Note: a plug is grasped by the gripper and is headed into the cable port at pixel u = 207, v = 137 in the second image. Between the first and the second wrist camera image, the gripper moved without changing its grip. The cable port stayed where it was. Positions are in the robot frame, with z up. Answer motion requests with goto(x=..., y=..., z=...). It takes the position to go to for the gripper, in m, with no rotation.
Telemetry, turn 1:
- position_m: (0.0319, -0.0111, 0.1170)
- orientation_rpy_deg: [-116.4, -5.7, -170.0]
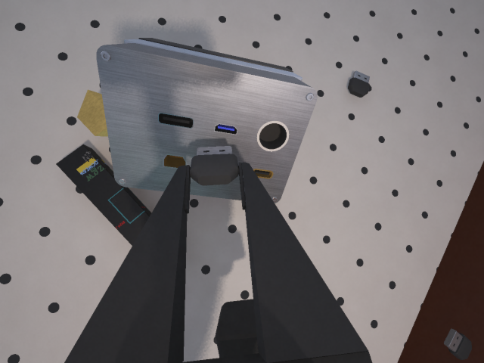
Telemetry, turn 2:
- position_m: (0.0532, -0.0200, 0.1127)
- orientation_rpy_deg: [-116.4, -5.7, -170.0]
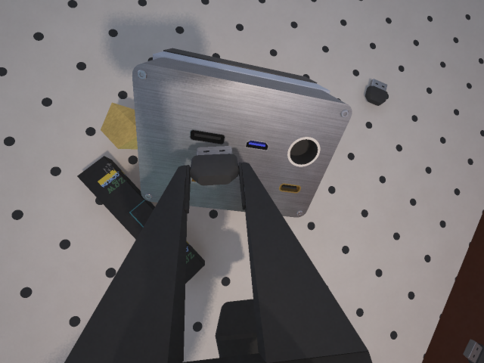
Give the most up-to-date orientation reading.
[-116.4, -5.7, -170.0]
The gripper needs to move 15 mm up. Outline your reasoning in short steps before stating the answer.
Now at (0.0532, -0.0200, 0.1127)
Move by (0.0000, 0.0000, 0.0150)
x: 0.0532 + 0.0000 = 0.0532
y: -0.0200 + 0.0000 = -0.0200
z: 0.1127 + 0.0150 = 0.1277
=> goto(x=0.0532, y=-0.0200, z=0.1277)
